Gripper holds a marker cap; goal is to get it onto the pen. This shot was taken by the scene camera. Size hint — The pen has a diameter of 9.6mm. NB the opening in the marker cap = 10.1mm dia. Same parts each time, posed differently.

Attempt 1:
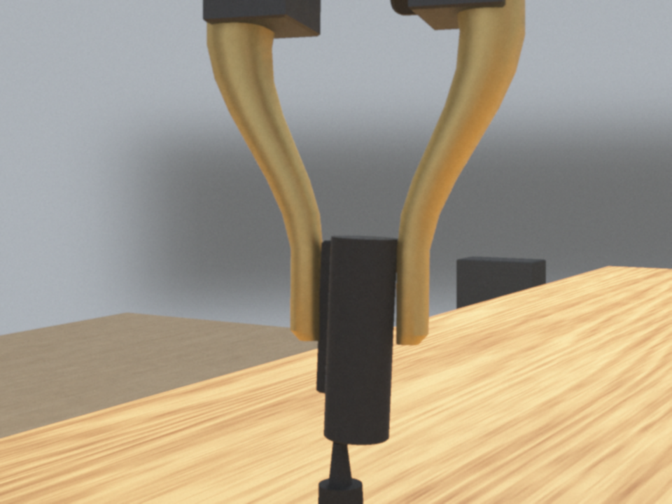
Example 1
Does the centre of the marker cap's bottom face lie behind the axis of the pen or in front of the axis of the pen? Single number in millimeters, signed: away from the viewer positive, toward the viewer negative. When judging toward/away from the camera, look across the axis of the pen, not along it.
-1.1
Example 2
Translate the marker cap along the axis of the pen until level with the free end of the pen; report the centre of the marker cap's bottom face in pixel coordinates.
[356, 443]
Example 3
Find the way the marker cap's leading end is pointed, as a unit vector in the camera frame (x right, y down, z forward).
[-0.04, 1.00, 0.07]

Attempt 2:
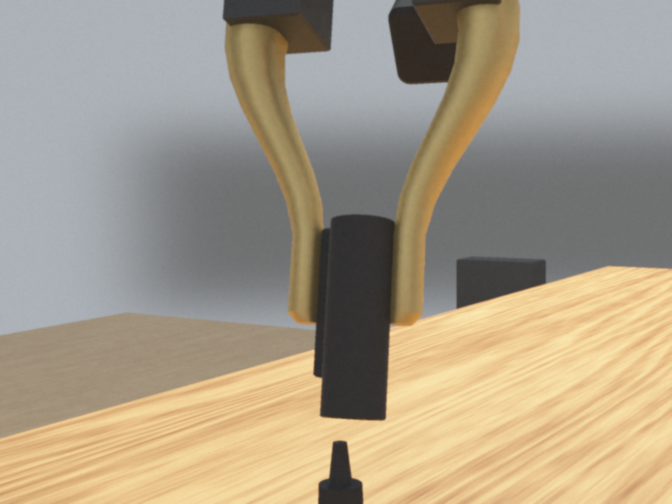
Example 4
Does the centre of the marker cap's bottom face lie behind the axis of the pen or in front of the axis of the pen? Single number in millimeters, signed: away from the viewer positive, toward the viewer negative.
-2.7
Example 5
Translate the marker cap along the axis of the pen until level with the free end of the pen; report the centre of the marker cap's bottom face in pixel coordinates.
[353, 445]
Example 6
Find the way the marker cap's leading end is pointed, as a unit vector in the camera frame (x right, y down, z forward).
[-0.05, 0.98, -0.19]

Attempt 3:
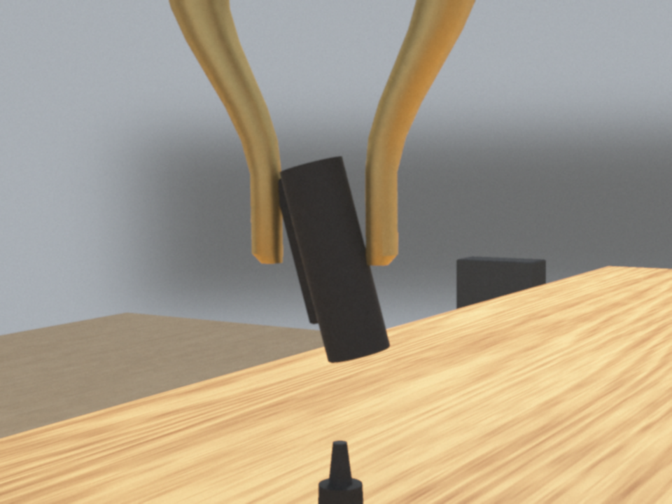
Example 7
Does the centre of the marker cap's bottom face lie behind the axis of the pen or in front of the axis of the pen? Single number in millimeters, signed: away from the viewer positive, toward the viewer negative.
4.6
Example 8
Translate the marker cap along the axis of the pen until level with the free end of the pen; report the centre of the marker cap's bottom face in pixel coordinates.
[360, 435]
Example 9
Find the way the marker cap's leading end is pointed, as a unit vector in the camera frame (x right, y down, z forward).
[0.25, 0.97, 0.01]

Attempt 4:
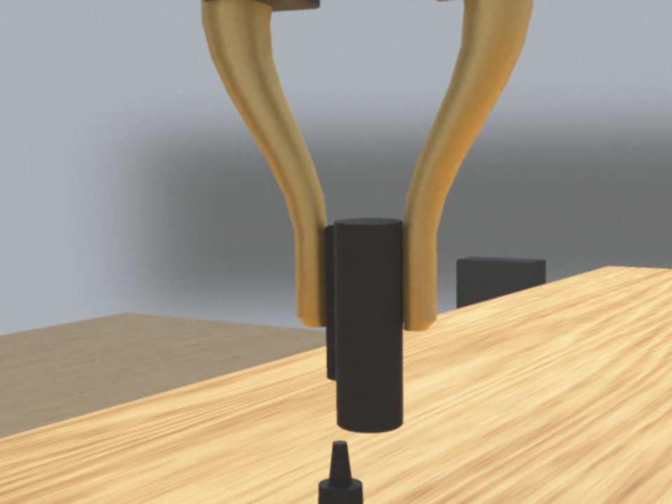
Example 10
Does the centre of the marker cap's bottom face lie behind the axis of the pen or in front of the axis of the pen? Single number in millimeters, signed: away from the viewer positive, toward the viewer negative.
-4.1
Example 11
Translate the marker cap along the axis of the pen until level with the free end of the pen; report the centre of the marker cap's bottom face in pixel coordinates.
[370, 447]
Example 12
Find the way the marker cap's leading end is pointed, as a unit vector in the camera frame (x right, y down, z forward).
[0.01, 0.99, 0.12]

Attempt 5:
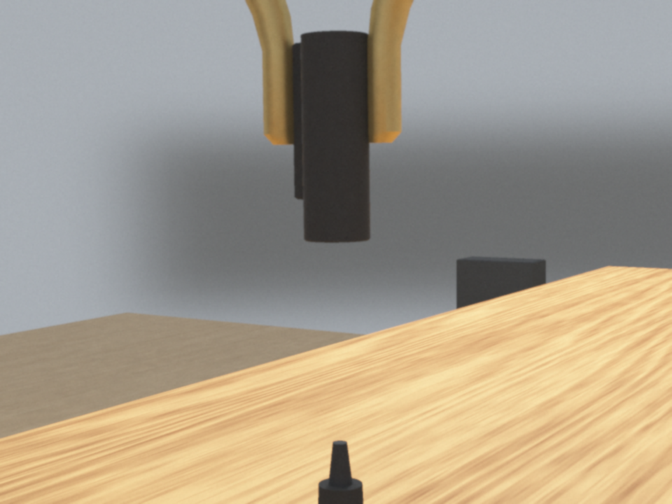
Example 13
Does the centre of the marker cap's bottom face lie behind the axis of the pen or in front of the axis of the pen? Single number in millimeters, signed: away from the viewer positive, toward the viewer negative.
0.0
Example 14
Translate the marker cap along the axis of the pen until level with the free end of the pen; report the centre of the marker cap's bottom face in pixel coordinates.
[339, 442]
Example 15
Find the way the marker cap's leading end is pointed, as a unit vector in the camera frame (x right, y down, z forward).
[0.01, 1.00, 0.09]

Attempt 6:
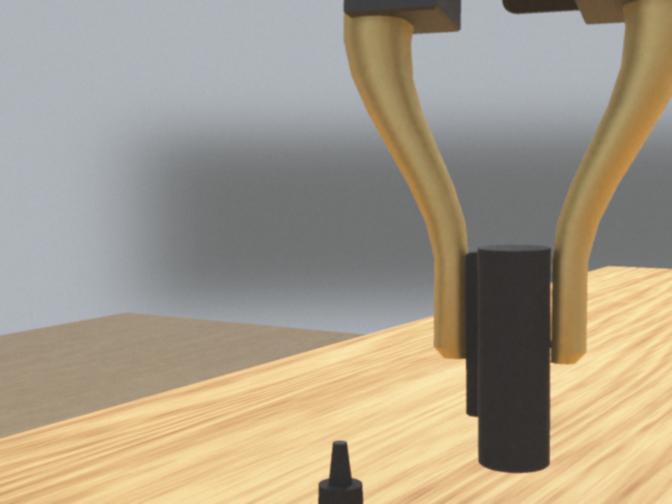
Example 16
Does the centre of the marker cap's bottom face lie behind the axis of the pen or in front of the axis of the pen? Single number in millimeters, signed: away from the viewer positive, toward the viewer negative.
-13.4
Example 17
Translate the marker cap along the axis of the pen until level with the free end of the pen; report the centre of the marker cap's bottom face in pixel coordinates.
[513, 464]
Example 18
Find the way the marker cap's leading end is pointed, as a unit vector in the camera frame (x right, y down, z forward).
[0.01, 1.00, 0.09]

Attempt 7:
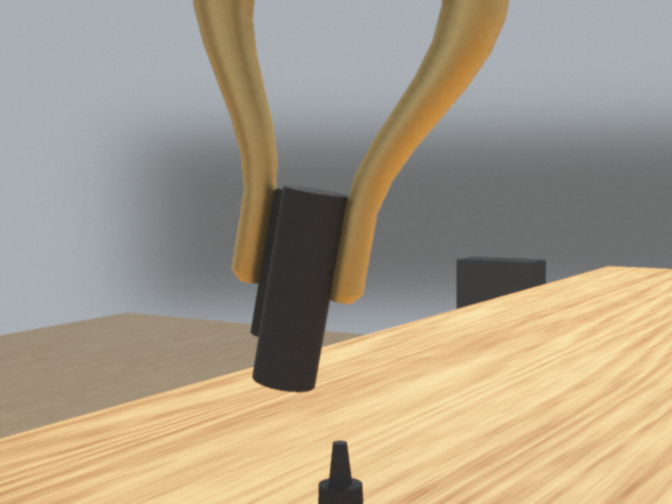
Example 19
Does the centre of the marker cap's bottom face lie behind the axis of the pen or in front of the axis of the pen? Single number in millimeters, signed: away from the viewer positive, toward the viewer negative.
5.3
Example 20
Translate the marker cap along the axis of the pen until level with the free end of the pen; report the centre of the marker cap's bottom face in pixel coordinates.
[284, 436]
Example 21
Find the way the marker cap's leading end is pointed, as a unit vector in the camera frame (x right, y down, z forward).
[-0.17, 0.98, 0.13]

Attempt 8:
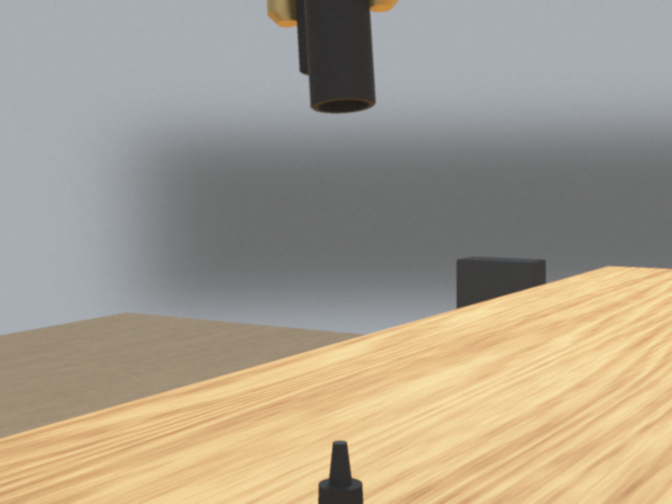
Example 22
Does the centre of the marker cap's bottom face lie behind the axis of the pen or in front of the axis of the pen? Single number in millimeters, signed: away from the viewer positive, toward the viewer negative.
4.5
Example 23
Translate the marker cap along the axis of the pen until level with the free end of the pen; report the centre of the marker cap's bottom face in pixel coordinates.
[347, 436]
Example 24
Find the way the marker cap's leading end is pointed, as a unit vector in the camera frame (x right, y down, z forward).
[0.06, 0.99, -0.10]
